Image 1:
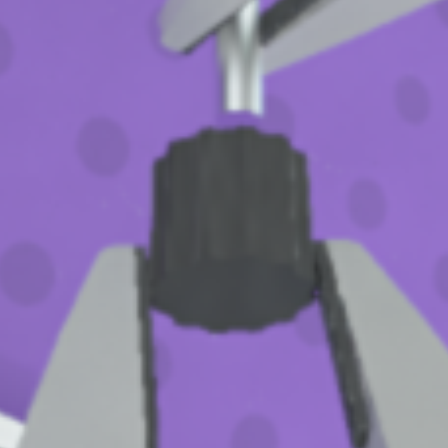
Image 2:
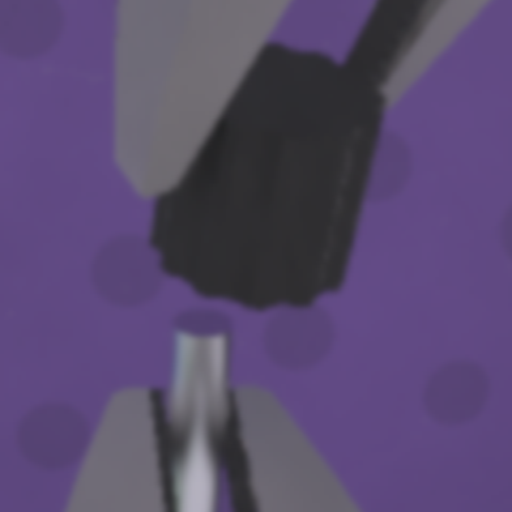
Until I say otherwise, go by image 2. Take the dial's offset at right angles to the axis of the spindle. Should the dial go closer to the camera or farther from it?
Farther

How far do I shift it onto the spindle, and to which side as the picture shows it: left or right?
4.5 mm to the left

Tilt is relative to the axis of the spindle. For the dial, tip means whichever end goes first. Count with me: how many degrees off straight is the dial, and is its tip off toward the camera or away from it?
7 degrees, away from the camera.

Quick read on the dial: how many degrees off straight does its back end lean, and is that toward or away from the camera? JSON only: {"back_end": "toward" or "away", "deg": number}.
{"back_end": "toward", "deg": 7}

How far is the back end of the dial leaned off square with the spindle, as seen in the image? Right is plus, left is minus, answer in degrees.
7°

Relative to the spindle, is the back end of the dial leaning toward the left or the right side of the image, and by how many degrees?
Toward the right side, 7 degrees
